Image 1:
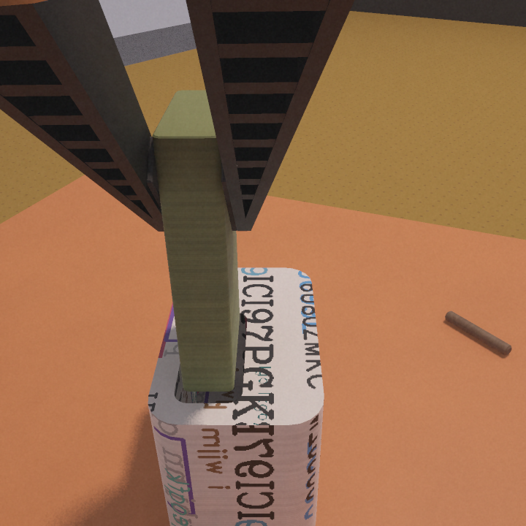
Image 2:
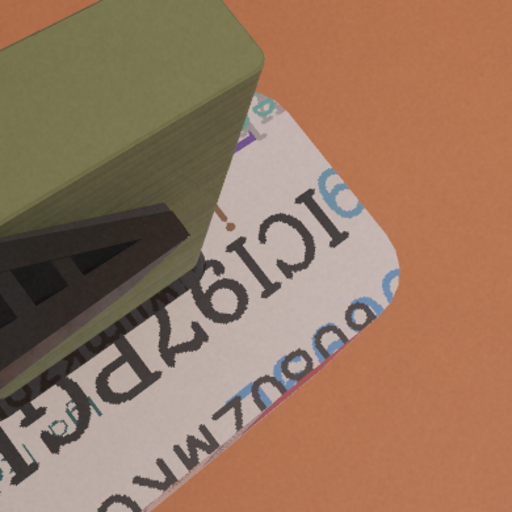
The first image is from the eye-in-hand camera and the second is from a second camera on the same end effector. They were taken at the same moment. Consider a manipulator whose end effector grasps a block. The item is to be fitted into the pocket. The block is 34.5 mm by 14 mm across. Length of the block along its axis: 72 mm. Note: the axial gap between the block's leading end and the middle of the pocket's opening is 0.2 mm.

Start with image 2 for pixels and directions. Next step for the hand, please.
It's lined up and straight, so push it straight in.
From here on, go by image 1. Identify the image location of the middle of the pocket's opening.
[213, 353]
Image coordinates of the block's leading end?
[213, 349]
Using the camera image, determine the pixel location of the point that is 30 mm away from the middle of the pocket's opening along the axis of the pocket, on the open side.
[206, 268]
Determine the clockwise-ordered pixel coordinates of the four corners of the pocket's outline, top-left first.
[190, 312], [247, 312], [242, 403], [171, 403]
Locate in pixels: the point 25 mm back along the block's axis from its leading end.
[208, 280]
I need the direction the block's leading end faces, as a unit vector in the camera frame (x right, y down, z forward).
[0.01, 0.84, 0.54]
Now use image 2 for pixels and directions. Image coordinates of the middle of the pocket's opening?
[70, 298]
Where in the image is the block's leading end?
[78, 292]
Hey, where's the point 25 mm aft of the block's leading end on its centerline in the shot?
[76, 244]
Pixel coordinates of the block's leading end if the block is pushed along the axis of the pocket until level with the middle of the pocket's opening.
[78, 292]
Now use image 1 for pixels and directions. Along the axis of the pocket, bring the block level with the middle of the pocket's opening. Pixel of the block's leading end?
[213, 350]
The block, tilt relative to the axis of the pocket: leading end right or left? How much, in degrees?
0 deg
